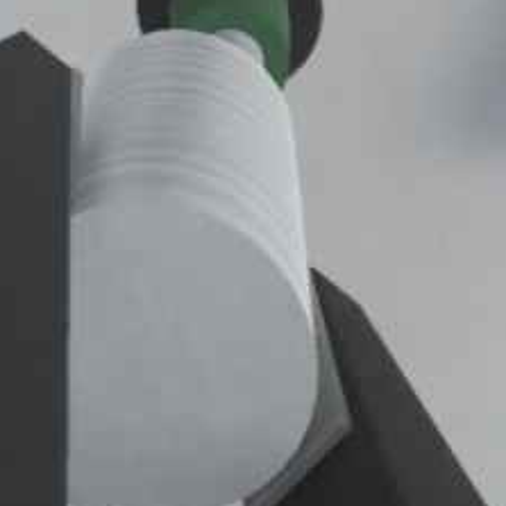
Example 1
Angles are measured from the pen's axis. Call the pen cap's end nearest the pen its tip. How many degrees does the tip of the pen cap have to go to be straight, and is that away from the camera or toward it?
6°, toward the camera

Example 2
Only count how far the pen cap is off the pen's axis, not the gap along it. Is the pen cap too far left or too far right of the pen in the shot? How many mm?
Left, 4.0 mm

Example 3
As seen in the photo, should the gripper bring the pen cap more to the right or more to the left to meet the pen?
It should bring it more to the right.

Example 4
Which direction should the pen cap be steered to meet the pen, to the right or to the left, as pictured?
It should be steered to the right.

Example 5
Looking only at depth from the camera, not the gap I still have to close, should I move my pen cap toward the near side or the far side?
Toward the far side.
